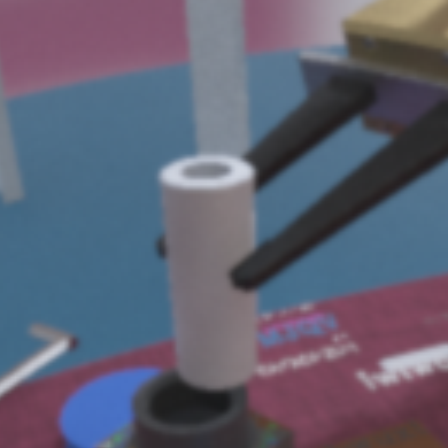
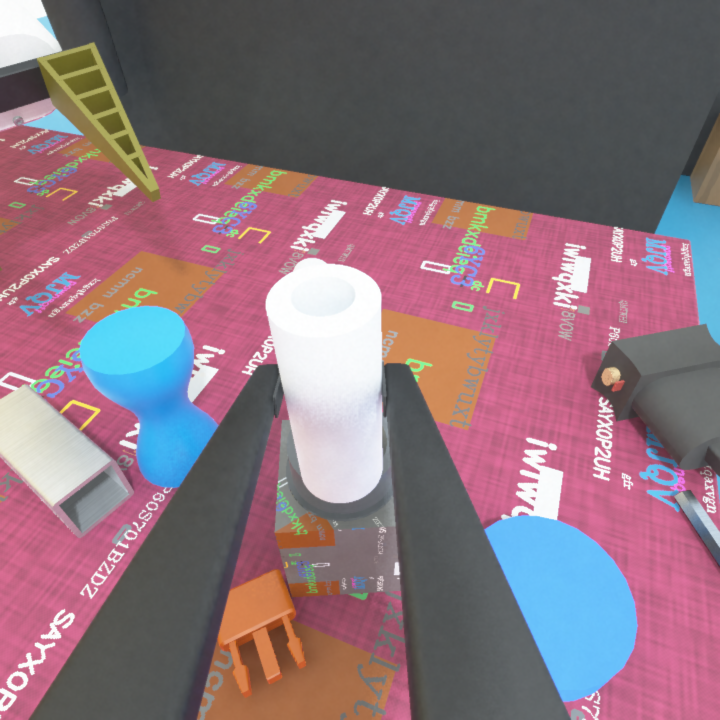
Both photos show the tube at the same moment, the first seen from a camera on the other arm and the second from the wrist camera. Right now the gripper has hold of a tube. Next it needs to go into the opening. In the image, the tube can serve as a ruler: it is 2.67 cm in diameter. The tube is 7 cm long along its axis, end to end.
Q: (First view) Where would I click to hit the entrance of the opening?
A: (189, 397)
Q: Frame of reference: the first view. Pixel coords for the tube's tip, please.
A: (217, 365)
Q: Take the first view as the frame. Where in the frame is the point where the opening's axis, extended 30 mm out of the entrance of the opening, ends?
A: (180, 319)
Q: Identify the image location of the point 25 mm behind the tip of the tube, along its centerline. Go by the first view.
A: (214, 301)
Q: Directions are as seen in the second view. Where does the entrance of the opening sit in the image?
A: (342, 441)
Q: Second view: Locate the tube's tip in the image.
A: (341, 466)
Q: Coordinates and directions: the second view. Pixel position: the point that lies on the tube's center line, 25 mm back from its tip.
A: (336, 418)
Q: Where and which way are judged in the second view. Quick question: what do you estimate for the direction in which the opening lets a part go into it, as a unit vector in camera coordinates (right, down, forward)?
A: [0.01, 0.71, 0.71]
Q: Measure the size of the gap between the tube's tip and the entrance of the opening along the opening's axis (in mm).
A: 5
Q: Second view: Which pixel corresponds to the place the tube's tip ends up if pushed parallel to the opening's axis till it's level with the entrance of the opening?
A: (342, 475)
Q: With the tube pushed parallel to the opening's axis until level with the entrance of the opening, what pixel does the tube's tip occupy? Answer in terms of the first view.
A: (218, 378)
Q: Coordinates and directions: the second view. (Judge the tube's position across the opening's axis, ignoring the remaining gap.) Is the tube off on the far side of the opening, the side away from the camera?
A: No
